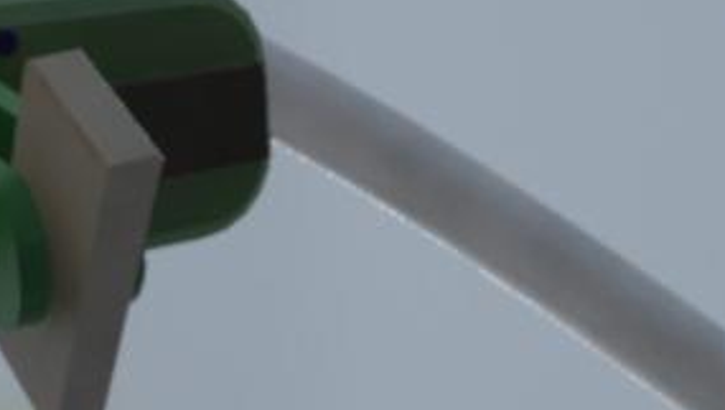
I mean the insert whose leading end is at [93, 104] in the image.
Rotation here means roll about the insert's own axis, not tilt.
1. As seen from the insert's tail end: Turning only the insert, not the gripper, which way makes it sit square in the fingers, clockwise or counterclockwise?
counterclockwise
